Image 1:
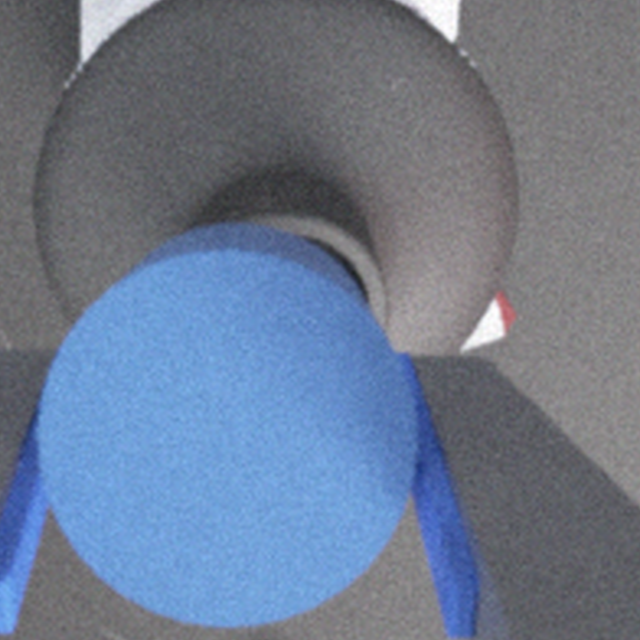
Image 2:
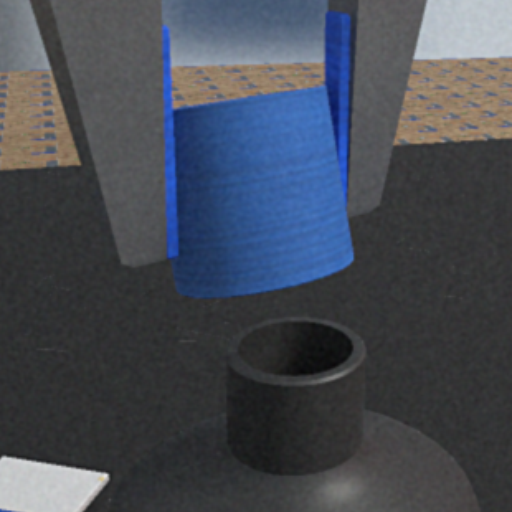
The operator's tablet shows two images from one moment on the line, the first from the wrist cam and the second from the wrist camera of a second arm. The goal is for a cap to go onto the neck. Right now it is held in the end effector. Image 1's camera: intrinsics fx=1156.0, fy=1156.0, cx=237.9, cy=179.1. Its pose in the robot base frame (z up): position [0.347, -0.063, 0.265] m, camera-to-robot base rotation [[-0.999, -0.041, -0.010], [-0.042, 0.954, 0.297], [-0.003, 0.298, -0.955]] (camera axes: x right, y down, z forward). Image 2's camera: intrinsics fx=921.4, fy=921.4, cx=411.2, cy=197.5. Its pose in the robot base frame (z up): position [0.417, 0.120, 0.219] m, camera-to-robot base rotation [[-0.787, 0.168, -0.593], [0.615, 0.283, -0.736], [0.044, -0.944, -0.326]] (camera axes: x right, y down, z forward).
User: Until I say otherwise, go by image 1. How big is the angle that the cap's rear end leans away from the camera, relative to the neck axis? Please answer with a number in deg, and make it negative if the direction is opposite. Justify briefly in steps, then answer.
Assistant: Leading end at (238, 366)
30 mm back along its center line: (226, 439)
If it were straight, that would be at (236, 532)
The difference has a component of 86.4 px towards the camera
At about 10.87 px/mm, that's 86.4 / 10.87 = 7.9 mm
Its rear end leans asin(7.9 / 30) = 15° that way, so its leading end points away from the camera
Final answer: -15

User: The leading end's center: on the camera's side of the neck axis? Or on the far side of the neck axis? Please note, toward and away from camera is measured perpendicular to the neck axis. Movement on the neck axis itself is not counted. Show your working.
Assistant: Image 1: leading end at (238, 366), neck at (284, 314)
Image 2: leading end at (266, 273), neck at (296, 347)
Let g be the gap along the axis, d the offset away from image 1's camera, and s the offset to the right in image 1
s ≈ -5.4 mm
In image 1 it looks 5.0 mm out along the axis: 0.41 g + 0.91 d + 0.04 s = 5.0
In image 2 it looks 12.6 mm out along the axis: 0.88 g - 0.38 d + 0.28 s = 12.6
Solving: g = 15.5 mm, d = -1.3 mm
Final answer: camera's side

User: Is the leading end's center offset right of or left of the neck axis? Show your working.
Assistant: Leading end at (238, 366), neck at (284, 314)
Gap along the axis ≈ 15.5 mm
Pushed straight on, it lands at (238, 307)
Its miss has a component of 45.8 px left
Scale that way ≈ 8.41 px/mm
Offset = 45.8 / 8.41 = 5.4 mm
Final answer: left

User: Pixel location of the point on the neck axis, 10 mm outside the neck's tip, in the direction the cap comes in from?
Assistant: (287, 351)

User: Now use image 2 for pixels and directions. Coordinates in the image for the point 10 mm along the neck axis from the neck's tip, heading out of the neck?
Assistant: (296, 296)

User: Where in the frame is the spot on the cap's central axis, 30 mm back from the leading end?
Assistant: (235, 99)

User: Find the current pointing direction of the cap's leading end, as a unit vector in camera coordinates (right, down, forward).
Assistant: [0.15, 0.98, 0.14]

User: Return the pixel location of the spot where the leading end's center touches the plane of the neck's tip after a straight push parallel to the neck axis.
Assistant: (267, 353)

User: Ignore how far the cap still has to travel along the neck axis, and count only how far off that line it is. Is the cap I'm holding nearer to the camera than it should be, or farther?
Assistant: It's nearer than it should be.

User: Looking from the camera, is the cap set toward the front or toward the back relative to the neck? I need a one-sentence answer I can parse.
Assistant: It is set toward the front.

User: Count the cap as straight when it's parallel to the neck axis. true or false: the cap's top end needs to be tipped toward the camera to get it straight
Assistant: true

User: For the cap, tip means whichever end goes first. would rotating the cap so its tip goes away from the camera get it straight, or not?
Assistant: yes
